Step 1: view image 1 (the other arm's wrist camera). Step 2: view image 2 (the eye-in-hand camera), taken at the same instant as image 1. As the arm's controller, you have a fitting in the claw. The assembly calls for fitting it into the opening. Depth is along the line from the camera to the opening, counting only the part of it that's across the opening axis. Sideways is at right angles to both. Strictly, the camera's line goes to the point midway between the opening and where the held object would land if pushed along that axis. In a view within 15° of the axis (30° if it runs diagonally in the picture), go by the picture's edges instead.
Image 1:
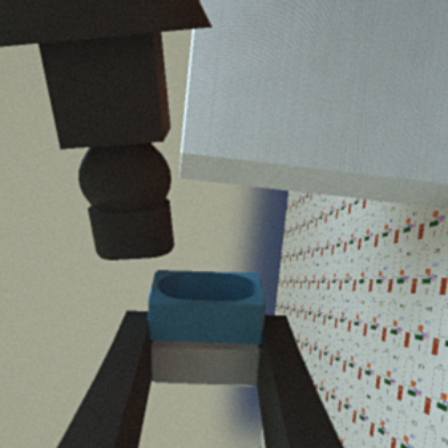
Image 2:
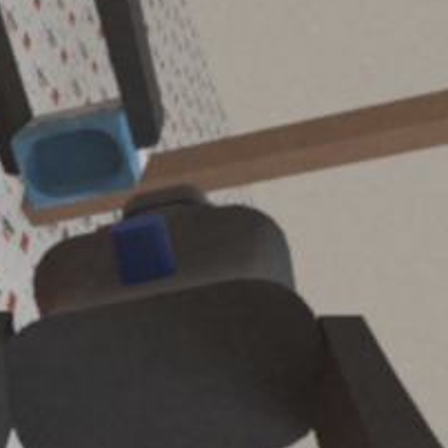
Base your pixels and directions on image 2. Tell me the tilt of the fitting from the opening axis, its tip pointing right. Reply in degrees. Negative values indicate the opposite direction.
-4
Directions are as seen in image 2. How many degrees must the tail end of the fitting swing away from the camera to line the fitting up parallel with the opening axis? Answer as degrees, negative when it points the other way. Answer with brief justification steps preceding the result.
Tip at [165, 211]
50 mm back along its center line: [164, 298]
If it were straight, that would be at [137, 303]
The difference has a component of 15.4 px toward the camera
At about 5.09 px/mm, that's 15.4 / 5.09 = 3.0 mm
Its tail end leans asin(3.0 / 50) = 3° that way, so its tip points away from the camera
Final answer: 3
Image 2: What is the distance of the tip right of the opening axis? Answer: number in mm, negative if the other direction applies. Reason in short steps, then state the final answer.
Tip at [165, 211], opening at [73, 163]
Gap along the axis ≈ 2.3 mm
Pushed straight in, it lands at [166, 207]
Its miss has a component of 103.5 px right
Scale that way ≈ 4.33 px/mm
Offset = 103.5 / 4.33 = 23.9 mm
Final answer: 23.9
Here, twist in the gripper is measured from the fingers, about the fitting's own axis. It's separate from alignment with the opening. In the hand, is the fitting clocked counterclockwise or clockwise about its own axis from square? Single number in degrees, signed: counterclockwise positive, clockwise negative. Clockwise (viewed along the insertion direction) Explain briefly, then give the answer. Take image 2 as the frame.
Across its tip, its midline runs from [124, 219] to [206, 202]
Square in the fingers, that would run from [123, 210] to [207, 211]
So it's rolled about 13° counterclockwise
Final answer: 13
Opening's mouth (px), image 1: [207, 286]
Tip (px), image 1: [135, 250]
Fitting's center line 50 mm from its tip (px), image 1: [102, 30]
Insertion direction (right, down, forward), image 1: [-0.02, 0.86, 0.50]
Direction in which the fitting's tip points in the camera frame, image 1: [0.08, 0.86, 0.50]
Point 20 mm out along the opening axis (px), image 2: [54, 189]
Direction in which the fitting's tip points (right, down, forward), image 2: [0.02, -0.43, 0.90]
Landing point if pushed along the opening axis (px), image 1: [136, 258]
